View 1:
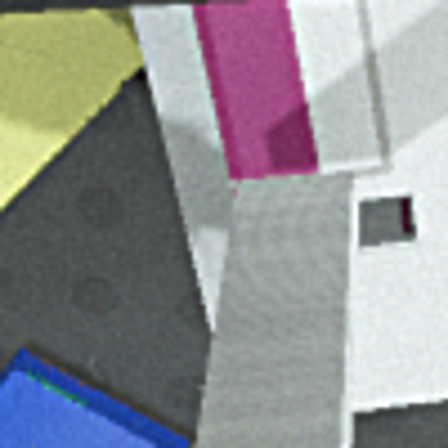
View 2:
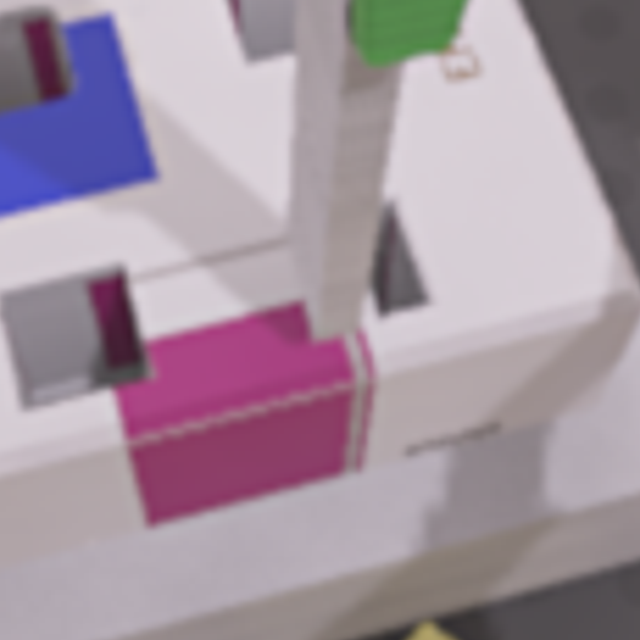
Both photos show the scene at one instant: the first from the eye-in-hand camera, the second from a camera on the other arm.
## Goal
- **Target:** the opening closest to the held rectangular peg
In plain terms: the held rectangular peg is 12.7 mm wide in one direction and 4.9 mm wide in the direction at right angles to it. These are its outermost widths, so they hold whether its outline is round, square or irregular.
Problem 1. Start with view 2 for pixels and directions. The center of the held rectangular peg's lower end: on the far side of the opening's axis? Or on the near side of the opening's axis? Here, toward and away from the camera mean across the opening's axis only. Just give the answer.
near side

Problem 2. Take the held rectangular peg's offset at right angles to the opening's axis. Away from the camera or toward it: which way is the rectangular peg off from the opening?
toward
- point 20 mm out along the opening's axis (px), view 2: x=399, y=165
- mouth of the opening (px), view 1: x=354, y=228
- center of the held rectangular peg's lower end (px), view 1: x=298, y=195
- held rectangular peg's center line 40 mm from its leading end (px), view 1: x=277, y=415
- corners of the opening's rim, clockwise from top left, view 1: x=289, y=213, x=410, y=196, x=418, y=243, x=299, y=259
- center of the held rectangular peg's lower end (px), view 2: x=323, y=282

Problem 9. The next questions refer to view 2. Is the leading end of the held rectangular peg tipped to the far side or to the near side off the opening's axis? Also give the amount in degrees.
far side, 1.5°
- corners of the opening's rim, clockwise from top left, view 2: x=343, y=210, x=393, y=197, x=432, y=302, x=379, y=316
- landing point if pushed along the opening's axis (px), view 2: x=321, y=312
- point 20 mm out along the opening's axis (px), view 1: x=355, y=323

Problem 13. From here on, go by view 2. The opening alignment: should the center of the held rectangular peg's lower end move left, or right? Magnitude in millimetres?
right, 6.7 mm

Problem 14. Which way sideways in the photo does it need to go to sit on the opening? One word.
right
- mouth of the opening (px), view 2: x=387, y=255
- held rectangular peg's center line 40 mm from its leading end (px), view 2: x=343, y=81
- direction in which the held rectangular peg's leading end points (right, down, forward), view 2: [-0.01, 0.43, 0.90]
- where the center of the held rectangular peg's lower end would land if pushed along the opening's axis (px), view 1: x=299, y=162

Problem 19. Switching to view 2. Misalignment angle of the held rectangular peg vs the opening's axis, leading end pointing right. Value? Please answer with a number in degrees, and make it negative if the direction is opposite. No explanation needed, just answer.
-1.0
